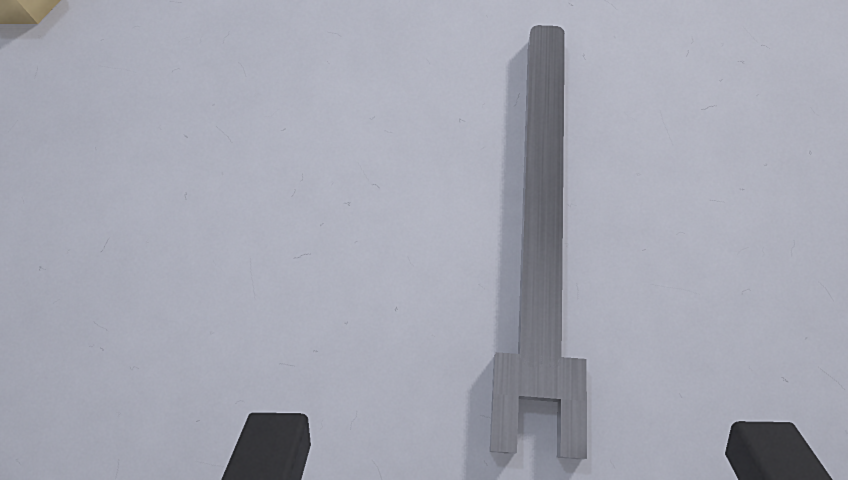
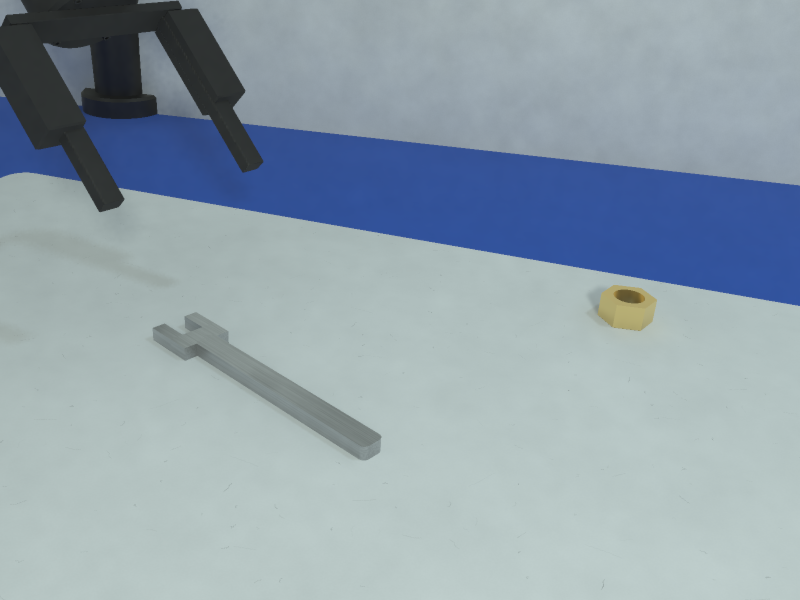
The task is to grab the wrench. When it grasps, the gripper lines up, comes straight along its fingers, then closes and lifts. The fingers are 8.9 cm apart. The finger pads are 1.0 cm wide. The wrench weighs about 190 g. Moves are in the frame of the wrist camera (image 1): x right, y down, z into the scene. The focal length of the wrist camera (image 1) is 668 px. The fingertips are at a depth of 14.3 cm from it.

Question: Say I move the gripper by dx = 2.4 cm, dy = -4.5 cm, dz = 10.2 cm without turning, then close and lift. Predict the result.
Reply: It slips out as the fingers close.
